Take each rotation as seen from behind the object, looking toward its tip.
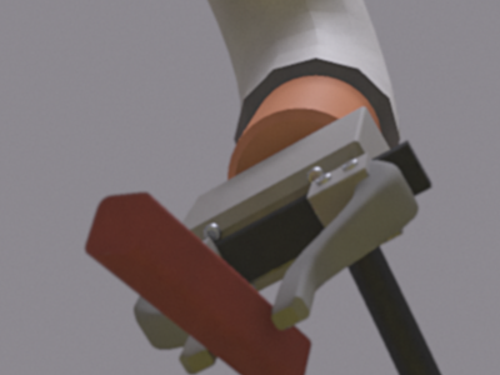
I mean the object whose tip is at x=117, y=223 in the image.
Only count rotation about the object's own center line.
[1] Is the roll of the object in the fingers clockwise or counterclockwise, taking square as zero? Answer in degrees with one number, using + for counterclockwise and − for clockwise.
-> 28
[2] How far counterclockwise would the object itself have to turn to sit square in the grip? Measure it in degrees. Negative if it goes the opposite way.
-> -28
